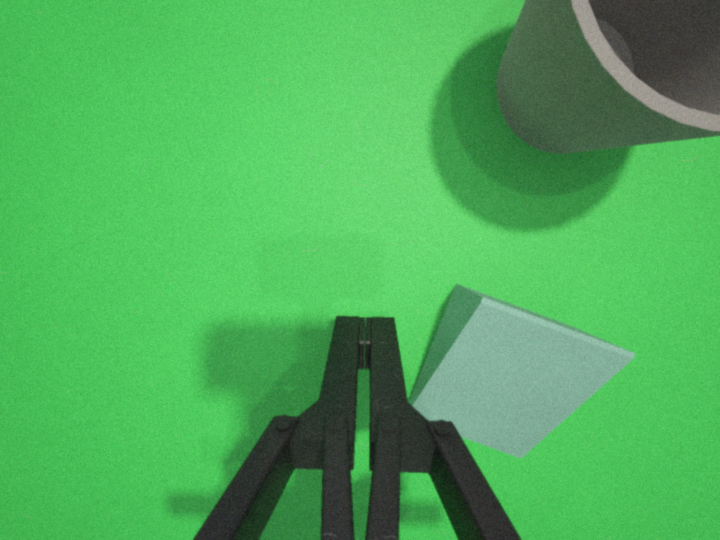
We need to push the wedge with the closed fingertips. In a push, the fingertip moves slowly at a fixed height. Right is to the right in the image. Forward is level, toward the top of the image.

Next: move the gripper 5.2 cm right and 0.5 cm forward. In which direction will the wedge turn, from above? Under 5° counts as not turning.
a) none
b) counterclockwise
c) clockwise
c

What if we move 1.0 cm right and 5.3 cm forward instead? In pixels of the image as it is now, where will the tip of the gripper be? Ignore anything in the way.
(390, 198)
